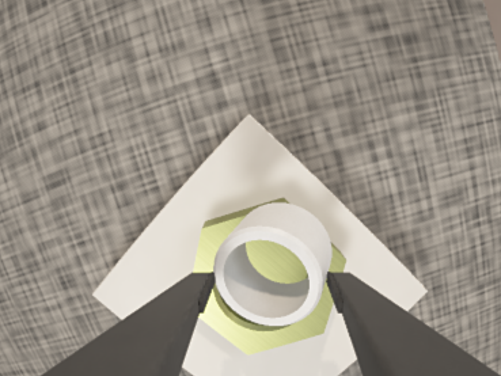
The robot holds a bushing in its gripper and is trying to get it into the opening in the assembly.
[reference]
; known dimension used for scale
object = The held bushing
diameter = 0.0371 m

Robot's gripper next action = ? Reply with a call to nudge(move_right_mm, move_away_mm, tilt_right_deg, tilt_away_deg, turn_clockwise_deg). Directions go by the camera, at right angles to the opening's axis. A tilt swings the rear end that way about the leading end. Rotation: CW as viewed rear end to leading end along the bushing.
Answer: nudge(-9.0, 19.2, 19, -6, 0)
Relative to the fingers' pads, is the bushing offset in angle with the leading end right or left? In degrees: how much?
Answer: right, 15 degrees
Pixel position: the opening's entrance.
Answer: (265, 284)
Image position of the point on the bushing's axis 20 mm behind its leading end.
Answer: (268, 274)
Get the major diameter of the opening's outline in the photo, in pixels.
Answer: 97 px
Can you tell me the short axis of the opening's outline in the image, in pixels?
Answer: 89 px
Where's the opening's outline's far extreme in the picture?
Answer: (273, 326)
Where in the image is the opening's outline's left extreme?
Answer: (218, 292)
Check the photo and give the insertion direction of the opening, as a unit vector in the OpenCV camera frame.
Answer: [-0.05, -0.24, 0.97]
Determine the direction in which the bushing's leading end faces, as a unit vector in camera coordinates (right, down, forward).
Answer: [0.26, -0.37, 0.89]
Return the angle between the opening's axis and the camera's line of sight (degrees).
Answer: 22 degrees
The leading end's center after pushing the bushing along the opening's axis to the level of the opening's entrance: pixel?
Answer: (279, 238)
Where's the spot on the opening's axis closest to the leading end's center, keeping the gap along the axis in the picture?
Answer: (267, 299)
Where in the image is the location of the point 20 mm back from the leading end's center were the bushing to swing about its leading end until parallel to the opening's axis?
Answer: (287, 267)
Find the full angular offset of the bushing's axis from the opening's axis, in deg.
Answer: 20 degrees
